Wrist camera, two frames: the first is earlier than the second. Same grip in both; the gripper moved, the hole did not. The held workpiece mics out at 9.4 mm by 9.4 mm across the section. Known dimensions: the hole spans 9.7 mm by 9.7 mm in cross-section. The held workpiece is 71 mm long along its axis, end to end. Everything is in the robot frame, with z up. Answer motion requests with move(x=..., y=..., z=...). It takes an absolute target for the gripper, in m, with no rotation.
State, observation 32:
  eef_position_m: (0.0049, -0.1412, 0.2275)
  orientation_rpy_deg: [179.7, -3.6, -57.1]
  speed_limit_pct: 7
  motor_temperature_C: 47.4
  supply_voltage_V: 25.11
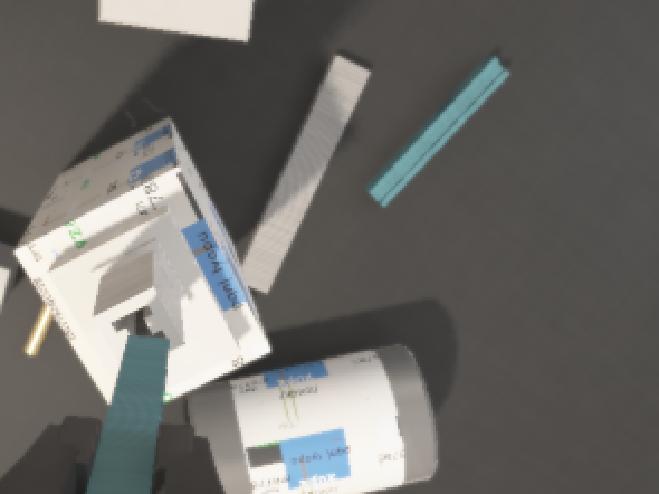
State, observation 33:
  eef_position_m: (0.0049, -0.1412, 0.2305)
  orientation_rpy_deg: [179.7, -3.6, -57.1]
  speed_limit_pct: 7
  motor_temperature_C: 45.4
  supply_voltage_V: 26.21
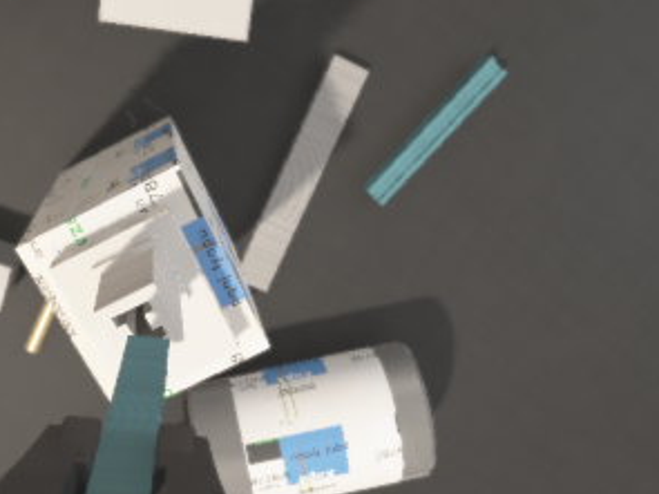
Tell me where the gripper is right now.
(0.0049, -0.1412, 0.2305)
